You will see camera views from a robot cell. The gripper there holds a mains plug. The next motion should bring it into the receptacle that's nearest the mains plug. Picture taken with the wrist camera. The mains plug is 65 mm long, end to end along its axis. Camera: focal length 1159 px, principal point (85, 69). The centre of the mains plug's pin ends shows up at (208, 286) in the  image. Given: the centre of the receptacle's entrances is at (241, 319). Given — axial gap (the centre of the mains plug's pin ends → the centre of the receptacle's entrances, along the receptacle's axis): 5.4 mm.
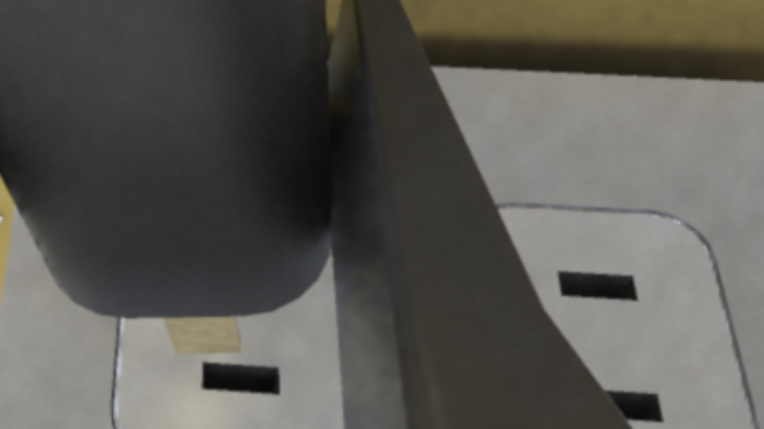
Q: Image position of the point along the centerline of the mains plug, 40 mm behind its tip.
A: (151, 61)

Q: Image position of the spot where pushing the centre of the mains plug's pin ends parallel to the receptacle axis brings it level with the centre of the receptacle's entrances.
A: (206, 309)

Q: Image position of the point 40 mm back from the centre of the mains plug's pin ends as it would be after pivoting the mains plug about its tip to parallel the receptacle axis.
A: (234, 39)

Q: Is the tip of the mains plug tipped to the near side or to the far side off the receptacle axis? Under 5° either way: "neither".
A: neither

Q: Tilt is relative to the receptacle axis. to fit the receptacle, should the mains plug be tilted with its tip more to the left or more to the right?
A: left

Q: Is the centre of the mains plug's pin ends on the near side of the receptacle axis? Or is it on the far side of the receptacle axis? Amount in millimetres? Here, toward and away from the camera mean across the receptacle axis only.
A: 0 mm

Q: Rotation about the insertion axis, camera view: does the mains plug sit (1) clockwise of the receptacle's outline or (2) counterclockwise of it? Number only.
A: 2

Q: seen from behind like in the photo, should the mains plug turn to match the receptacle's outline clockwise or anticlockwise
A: clockwise
